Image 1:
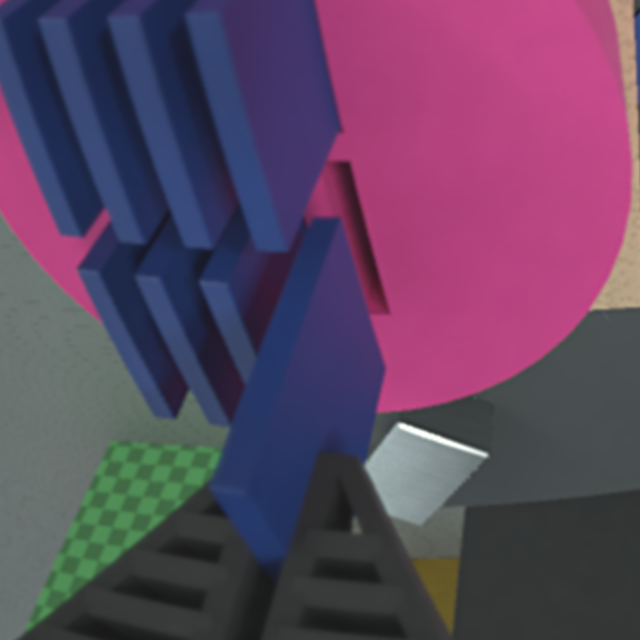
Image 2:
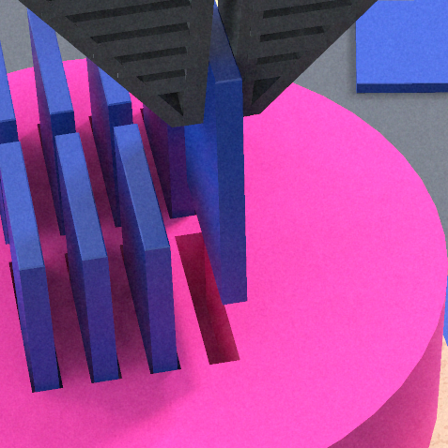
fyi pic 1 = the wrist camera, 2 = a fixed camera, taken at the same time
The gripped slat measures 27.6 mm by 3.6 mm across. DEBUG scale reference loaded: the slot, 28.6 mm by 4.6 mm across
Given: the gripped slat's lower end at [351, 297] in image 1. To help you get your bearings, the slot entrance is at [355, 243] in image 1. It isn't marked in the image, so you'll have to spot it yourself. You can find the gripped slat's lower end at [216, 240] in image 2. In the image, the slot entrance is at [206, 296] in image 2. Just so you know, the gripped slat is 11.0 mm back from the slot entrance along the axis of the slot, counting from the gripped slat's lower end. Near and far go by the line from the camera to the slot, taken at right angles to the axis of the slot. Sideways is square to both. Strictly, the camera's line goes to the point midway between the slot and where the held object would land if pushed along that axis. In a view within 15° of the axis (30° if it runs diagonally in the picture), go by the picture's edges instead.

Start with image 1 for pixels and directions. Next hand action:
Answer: Shift the gripped slat 1.6 mm left and 0.8 mm away from the camera. Then guide it straight in.

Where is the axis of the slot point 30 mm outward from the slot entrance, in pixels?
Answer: [303, 408]

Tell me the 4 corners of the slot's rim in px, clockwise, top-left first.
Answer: [317, 160], [350, 160], [391, 315], [361, 314]

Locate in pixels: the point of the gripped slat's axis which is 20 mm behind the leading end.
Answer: [317, 416]

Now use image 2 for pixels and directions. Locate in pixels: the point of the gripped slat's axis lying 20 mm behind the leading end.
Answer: [212, 134]

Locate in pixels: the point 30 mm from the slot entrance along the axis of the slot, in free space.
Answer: [199, 141]

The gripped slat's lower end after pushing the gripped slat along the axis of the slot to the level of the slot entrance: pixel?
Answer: [218, 294]

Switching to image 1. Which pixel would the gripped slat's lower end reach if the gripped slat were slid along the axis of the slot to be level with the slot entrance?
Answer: [368, 243]

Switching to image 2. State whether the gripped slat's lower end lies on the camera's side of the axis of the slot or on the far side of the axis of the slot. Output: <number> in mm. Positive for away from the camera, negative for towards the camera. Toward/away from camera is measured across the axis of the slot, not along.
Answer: +0.3

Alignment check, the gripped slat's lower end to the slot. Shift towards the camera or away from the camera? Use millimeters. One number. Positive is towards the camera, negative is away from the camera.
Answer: +0.3
